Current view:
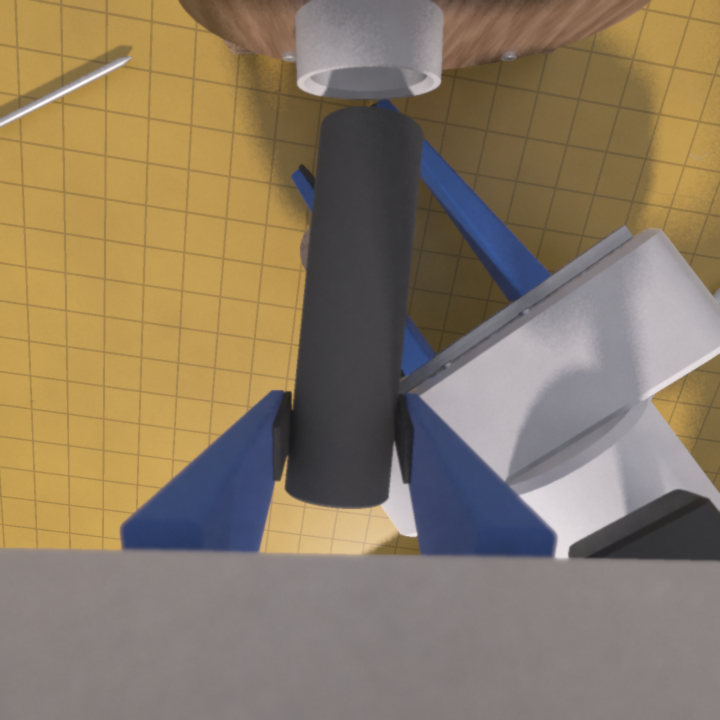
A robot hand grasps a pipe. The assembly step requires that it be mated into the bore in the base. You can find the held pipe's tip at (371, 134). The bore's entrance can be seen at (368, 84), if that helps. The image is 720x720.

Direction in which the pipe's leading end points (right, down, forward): [0.10, -1.00, 0.01]
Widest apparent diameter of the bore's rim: 117 px
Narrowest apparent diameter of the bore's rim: 29 px
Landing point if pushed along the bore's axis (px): (371, 95)
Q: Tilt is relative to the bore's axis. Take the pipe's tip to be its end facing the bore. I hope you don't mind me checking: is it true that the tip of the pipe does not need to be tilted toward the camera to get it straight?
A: No
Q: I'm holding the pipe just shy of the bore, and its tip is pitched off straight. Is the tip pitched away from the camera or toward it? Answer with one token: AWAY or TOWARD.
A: AWAY
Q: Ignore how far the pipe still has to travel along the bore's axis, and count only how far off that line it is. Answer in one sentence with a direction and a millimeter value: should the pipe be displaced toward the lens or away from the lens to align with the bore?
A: It should be displaced 15 mm toward the lens.
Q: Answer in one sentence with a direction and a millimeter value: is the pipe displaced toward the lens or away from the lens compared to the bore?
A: It is displaced 15 mm away from the lens.
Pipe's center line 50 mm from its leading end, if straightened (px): (370, 281)
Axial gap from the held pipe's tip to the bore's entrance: 12 mm
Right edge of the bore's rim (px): (426, 84)
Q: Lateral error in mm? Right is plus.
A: 1 mm
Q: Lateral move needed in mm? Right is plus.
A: -1 mm
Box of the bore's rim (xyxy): [310, 68, 427, 97]
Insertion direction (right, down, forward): [0.00, -0.96, -0.30]
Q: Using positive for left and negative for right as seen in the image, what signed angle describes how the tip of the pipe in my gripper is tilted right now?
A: -5°
